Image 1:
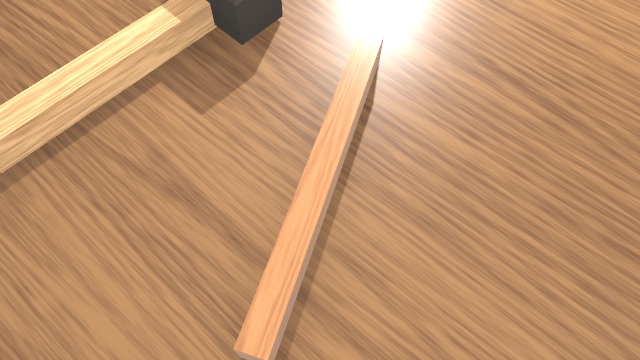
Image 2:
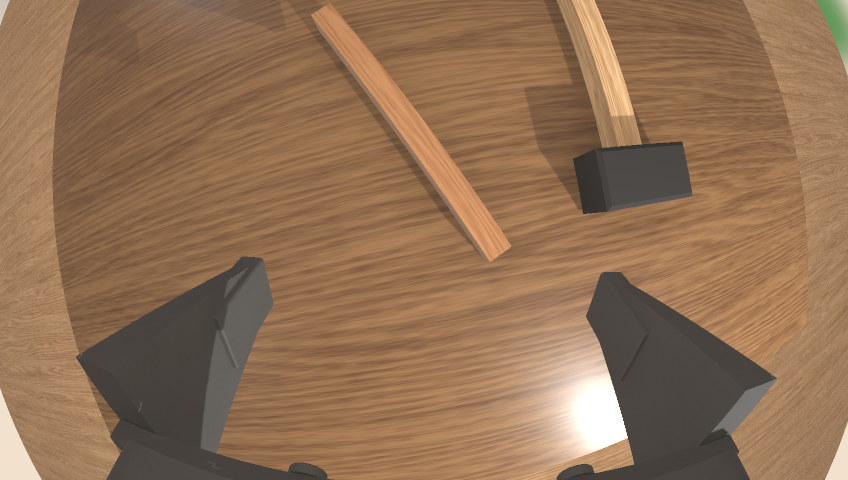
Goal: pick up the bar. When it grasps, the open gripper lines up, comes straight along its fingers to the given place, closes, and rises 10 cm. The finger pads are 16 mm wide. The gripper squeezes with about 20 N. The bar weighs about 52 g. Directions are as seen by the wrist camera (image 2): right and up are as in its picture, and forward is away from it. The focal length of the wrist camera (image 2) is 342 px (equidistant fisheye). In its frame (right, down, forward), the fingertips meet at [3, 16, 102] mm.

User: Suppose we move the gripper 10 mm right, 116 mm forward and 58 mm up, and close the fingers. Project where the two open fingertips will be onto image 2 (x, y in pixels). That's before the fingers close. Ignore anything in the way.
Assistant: [362, 172] and [521, 180]

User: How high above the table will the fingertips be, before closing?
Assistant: 9 mm

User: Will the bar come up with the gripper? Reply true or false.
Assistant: true
